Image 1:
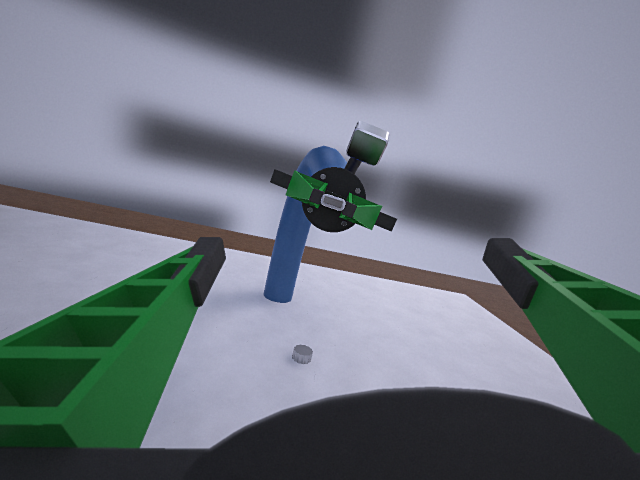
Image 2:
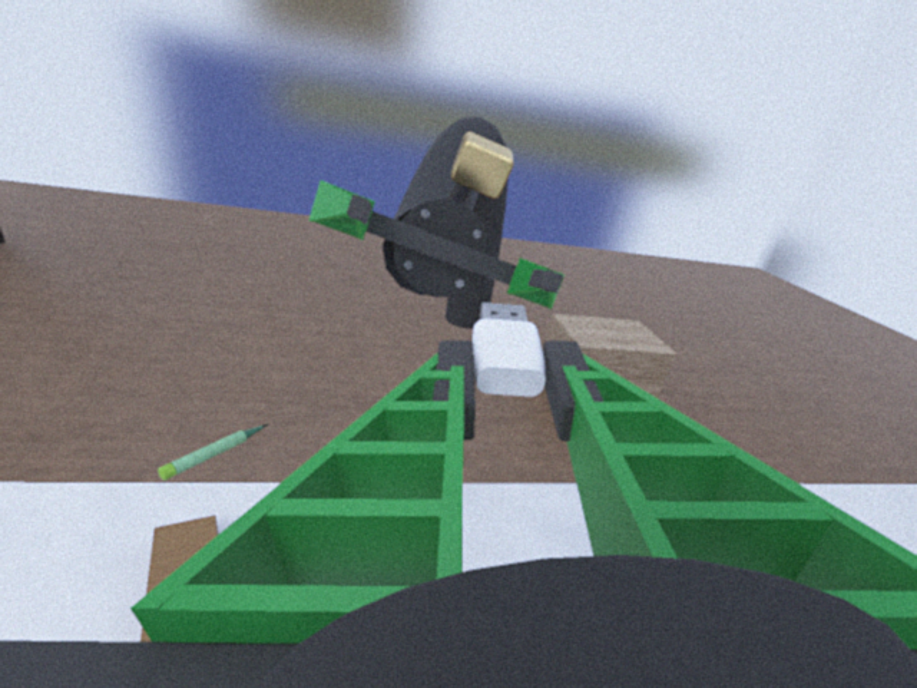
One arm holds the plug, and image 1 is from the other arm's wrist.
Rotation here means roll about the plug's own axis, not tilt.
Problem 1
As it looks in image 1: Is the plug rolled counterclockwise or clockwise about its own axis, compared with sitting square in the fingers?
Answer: counterclockwise
